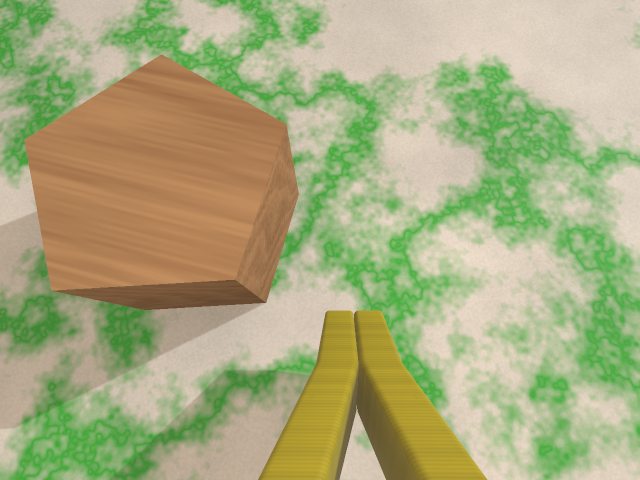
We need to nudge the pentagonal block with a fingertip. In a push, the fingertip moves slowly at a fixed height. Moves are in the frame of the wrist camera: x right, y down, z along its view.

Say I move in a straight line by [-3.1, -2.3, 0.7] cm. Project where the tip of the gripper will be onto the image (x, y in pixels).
[239, 247]

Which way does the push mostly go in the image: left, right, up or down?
left

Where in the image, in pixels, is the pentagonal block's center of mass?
[185, 204]

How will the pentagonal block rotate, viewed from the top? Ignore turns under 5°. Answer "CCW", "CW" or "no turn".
no turn

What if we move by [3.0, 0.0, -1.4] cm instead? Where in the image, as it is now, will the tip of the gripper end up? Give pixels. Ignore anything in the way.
[490, 352]
